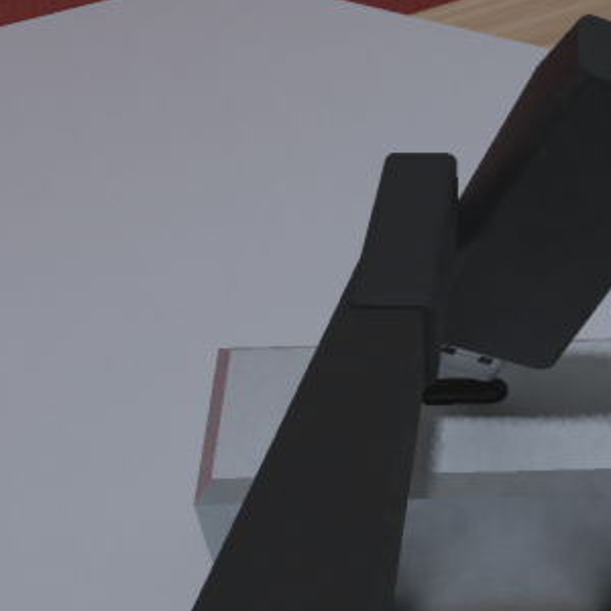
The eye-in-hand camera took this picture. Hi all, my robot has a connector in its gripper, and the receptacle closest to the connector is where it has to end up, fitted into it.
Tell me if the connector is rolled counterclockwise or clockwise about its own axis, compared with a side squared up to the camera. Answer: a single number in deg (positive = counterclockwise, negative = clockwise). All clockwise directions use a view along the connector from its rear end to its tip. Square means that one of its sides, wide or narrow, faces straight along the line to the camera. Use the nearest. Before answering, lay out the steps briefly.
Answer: Across its tip, its midline runs from (414, 353) to (494, 374)
Square to the camera, that would run from (419, 340) to (490, 387)
So it's rolled about 24° counterclockwise
=> 24
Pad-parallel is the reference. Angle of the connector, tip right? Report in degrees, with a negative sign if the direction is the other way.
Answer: -24
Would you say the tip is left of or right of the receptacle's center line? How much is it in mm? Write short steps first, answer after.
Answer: Tip at (455, 364), receptacle at (462, 391)
Gap along the axis ≈ 3.4 mm
Pushed straight in, it lands at (456, 385)
Its miss has a component of 4.7 px left
Scale that way ≈ 10.34 px/mm
Offset = 4.7 / 10.34 = 0.5 mm
=> left, 0.5 mm
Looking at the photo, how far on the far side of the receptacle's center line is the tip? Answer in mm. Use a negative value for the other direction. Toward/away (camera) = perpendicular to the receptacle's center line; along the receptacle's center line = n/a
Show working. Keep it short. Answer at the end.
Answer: Tip at (455, 364), receptacle at (462, 391)
Gap along the axis ≈ 3.4 mm
Pushed straight in, it lands at (456, 385)
Its miss has a component of 6.0 px away from the camera
Scale that way ≈ 8.23 px/mm
Offset = 6.0 / 8.23 = 0.7 mm
=> 0.7
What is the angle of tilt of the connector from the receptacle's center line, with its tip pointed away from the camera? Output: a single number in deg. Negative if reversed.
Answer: 4
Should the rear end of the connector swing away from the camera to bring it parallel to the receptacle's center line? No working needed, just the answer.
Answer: yes
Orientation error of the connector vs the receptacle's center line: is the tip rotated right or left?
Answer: left
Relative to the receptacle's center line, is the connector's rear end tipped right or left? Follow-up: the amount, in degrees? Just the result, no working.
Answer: right, 24°
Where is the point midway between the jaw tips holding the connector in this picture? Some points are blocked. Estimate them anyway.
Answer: (563, 192)
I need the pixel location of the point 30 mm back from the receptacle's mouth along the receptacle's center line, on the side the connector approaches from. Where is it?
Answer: (444, 170)
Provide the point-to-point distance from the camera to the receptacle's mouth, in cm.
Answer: 14.8 cm
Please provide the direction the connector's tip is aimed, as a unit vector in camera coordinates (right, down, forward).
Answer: [-0.41, 0.60, 0.69]
